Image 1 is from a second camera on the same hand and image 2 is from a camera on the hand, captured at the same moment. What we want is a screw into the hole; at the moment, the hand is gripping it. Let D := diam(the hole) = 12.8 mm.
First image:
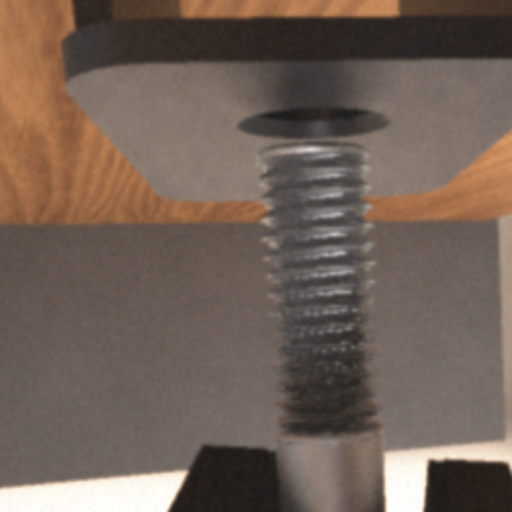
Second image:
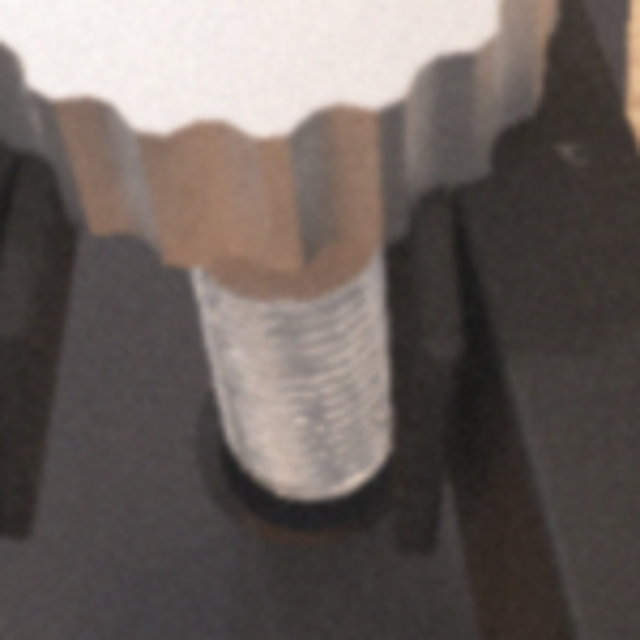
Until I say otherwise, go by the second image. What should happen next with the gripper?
It's lined up and straight, so guide it straight in.
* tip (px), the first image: (312, 151)
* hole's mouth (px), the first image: (315, 124)
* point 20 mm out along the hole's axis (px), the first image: (326, 320)
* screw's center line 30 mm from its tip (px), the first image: (329, 438)
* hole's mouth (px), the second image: (308, 435)
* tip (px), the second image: (312, 420)
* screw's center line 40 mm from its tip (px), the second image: (274, 116)
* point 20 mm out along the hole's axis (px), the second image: (291, 307)
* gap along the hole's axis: 2.6 mm
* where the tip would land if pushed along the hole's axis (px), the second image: (314, 436)
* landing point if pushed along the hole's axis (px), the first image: (311, 124)
